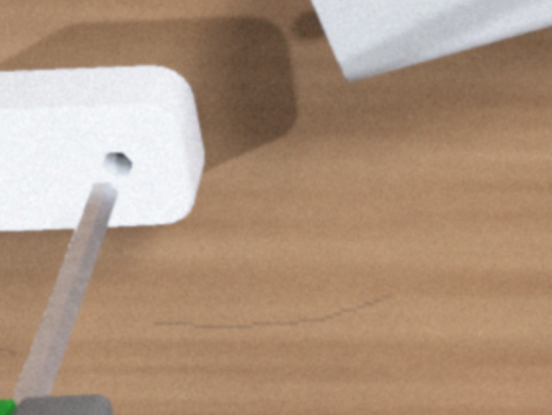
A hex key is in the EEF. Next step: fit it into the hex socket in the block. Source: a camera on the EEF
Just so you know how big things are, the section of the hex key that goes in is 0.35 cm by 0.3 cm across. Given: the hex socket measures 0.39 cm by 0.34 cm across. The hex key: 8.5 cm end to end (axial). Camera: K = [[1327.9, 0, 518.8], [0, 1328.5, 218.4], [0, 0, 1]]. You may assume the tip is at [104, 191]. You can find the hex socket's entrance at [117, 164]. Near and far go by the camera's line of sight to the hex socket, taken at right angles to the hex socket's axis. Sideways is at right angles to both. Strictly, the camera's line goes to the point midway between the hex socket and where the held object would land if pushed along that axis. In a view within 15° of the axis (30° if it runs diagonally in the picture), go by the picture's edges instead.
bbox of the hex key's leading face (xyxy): [89, 180, 119, 202]
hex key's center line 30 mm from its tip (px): [40, 371]
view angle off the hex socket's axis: 36°
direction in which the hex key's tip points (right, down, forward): [-0.05, -0.59, 0.81]
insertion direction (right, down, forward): [-0.05, -0.59, 0.81]
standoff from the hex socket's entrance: 6.8 mm
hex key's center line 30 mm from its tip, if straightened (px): [40, 371]
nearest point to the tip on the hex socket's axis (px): [105, 197]
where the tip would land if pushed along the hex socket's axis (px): [116, 158]
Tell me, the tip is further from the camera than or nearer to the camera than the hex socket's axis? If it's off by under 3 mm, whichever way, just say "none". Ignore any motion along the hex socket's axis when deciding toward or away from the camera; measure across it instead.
none
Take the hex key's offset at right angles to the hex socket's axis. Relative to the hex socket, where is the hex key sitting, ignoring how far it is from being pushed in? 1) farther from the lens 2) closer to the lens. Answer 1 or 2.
2
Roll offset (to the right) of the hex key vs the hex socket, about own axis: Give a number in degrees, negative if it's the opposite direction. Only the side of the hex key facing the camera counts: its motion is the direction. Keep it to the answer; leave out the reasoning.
0
